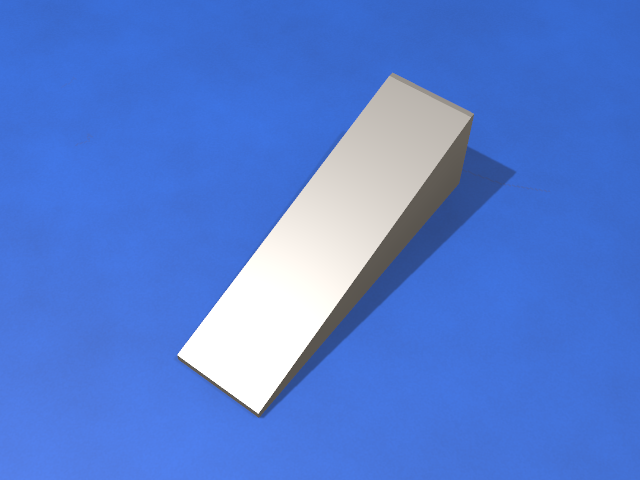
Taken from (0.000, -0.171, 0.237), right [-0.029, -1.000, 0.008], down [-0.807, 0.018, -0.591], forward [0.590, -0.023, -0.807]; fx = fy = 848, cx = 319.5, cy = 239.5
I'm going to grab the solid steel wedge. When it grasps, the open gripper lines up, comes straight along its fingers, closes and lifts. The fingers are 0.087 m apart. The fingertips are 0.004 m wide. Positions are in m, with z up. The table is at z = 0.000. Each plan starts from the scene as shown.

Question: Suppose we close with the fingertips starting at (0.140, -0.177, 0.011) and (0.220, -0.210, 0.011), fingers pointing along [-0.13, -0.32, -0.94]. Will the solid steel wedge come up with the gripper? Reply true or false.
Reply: false

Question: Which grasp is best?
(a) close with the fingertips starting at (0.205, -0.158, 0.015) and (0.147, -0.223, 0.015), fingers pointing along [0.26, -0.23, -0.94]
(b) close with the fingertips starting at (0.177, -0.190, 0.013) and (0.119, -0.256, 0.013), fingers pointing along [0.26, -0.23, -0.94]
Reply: (a)

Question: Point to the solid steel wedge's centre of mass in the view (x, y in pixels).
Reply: (358, 212)
